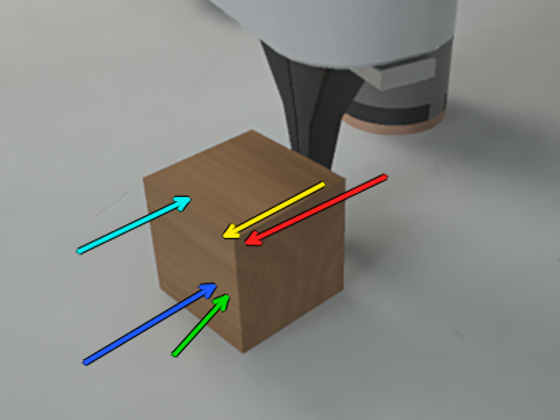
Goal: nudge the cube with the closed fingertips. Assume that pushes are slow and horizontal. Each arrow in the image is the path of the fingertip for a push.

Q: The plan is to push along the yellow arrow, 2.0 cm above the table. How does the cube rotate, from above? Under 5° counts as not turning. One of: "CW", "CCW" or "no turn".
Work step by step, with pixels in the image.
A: The push goes from [322, 184] to [225, 235].
In the image, it goes mostly left.
The center of mass is at [247, 236]. Projected to the push's height, it's at [248, 241].
The push's line passes above the center of mass.
Pushing left, above the center of mass, turns it counterclockwise.
Answer: CCW
